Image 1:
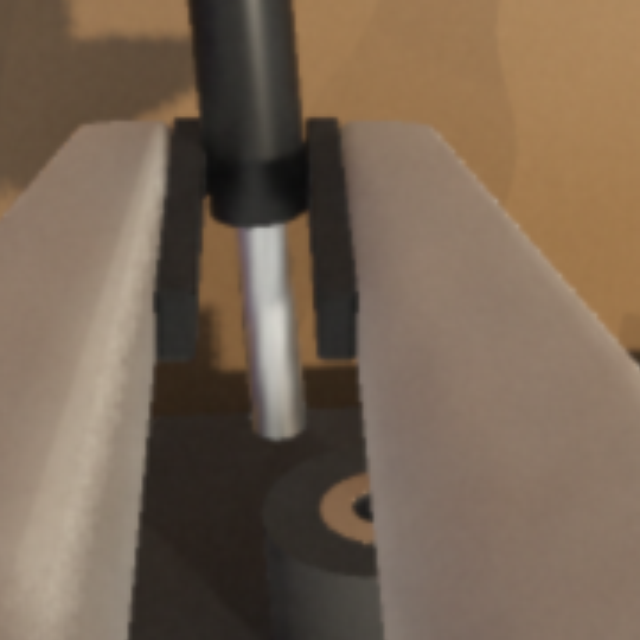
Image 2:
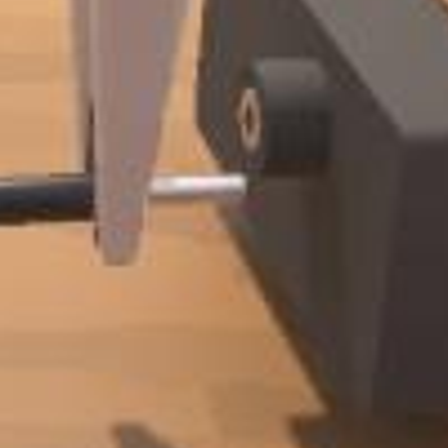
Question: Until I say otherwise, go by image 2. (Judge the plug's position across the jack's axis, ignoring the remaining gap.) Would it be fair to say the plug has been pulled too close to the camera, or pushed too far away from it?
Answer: pulled
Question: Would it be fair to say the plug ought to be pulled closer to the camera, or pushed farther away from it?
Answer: pushed
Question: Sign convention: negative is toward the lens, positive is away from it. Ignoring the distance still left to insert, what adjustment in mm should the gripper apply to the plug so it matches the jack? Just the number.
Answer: 3.0
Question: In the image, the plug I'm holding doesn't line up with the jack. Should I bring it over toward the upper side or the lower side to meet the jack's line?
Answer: upper
